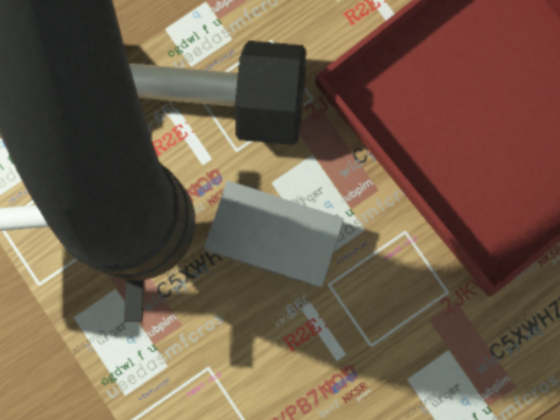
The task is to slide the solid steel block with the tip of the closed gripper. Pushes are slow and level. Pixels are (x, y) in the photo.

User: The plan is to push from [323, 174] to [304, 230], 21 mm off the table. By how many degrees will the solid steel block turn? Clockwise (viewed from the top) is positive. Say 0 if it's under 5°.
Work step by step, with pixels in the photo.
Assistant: In the photo, it goes mostly down.
The center of mass is at [274, 235].
The push's line passes right of the center of mass.
Pushing down, right of the center of mass, turns it clockwise.
Answer: 25
